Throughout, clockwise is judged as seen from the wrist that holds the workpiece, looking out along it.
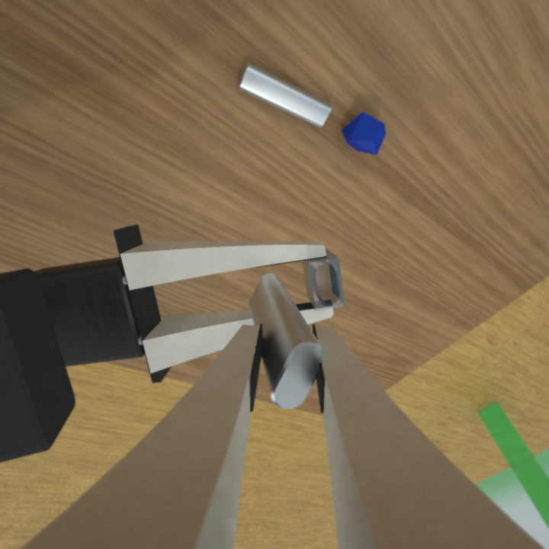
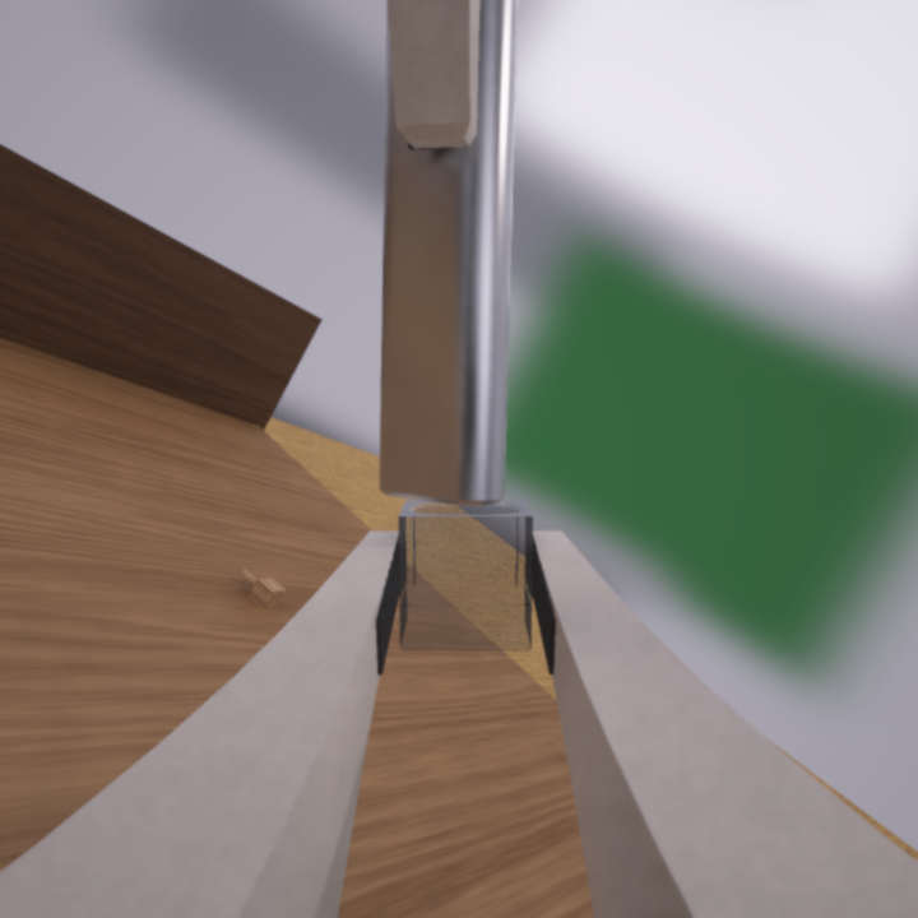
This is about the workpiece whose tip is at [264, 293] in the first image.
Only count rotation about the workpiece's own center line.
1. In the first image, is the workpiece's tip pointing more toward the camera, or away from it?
Away
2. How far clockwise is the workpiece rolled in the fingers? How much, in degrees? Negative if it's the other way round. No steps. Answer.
27
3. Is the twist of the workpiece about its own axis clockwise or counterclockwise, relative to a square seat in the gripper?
Clockwise
